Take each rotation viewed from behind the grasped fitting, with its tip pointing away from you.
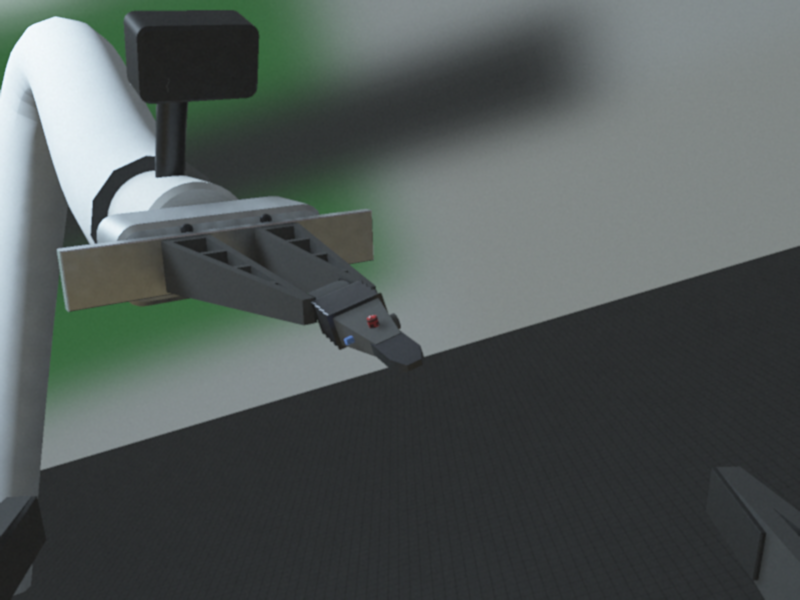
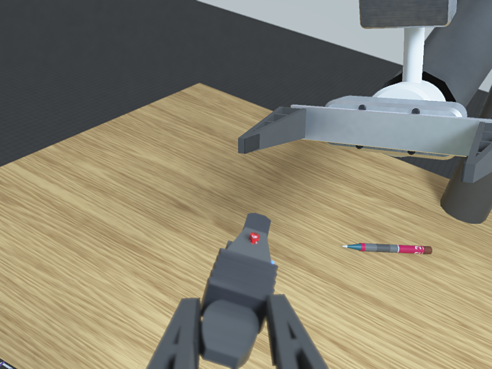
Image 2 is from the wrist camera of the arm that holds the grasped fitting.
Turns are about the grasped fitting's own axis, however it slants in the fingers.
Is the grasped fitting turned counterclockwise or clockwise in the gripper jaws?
clockwise
